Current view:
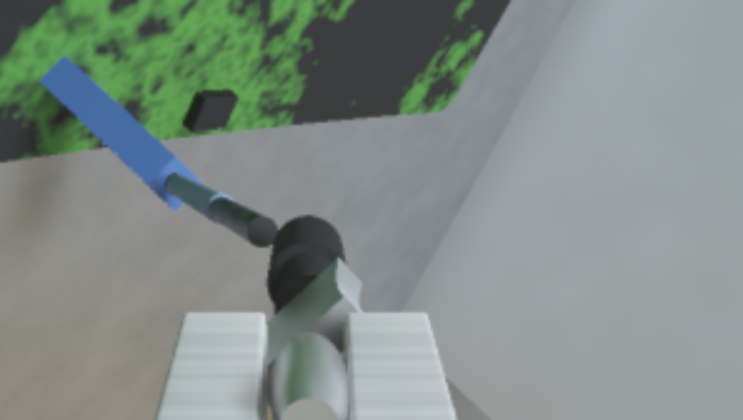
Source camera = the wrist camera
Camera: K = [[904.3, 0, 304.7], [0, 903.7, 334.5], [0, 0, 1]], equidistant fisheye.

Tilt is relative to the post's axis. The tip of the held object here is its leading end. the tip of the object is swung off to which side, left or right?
right

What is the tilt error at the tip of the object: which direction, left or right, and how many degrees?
Right, 15°

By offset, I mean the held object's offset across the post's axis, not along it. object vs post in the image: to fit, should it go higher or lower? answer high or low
high

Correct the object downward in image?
No

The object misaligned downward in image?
Yes

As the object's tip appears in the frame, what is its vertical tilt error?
Tip tilted up

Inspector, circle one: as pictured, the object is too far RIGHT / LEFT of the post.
Right

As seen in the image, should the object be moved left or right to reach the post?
Left
